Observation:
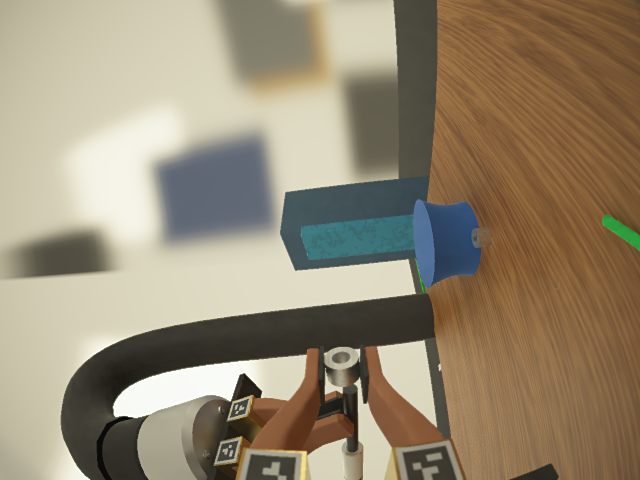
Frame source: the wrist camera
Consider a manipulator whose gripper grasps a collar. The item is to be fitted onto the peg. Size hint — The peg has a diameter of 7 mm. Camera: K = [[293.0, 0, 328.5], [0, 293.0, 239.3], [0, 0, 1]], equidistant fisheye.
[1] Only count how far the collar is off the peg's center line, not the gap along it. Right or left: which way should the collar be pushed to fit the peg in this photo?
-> It should be pushed to the right.
